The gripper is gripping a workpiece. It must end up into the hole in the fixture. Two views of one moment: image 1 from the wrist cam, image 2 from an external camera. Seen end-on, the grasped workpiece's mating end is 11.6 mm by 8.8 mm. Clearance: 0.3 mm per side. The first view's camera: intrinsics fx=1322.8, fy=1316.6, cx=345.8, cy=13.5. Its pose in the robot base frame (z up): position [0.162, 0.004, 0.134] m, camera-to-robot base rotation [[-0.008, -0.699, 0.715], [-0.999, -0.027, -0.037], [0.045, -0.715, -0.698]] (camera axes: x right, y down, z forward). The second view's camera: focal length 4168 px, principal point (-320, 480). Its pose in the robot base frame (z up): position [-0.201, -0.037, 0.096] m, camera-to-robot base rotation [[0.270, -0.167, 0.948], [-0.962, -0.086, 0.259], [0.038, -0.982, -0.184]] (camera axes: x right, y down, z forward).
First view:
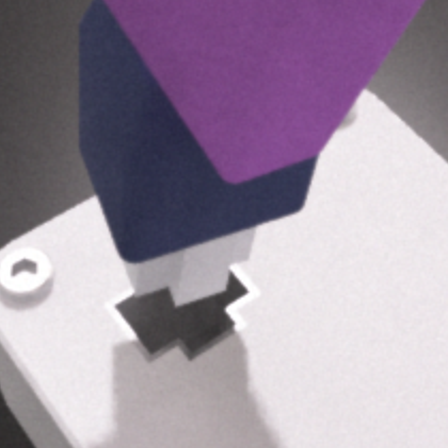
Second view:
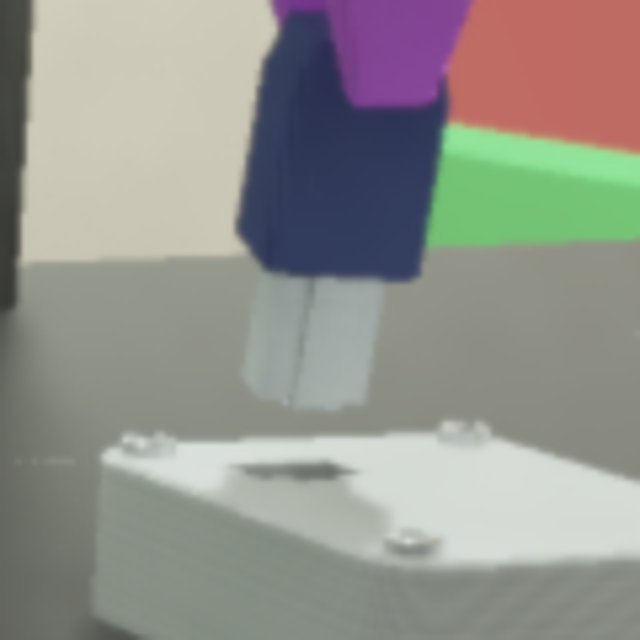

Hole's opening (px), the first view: (182, 299)
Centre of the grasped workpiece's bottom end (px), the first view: (181, 250)
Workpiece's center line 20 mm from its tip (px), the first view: (196, 147)
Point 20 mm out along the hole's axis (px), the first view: (173, 176)
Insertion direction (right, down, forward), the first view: [-0.05, 0.71, 0.70]
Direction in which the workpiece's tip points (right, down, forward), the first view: [-0.16, 0.58, 0.80]
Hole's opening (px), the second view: (294, 469)
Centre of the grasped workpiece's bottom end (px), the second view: (302, 392)
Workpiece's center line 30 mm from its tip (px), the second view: (348, 122)
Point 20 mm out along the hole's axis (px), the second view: (307, 283)
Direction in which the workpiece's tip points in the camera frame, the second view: [-0.11, 0.93, 0.36]
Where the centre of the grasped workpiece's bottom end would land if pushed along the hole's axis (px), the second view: (297, 469)
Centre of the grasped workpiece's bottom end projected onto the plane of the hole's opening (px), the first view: (184, 297)
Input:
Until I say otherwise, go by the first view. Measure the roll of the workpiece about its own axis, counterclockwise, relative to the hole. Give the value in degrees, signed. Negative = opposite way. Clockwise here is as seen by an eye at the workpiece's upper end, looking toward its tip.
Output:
-14
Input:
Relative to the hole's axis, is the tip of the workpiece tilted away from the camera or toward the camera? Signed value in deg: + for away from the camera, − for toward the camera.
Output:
10
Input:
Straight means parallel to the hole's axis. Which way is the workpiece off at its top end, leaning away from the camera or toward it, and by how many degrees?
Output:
Toward the camera, 10°
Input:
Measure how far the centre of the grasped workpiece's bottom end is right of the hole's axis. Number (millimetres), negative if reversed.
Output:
0.2
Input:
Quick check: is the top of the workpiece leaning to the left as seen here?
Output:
No.
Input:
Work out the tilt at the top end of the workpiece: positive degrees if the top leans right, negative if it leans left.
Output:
+5°
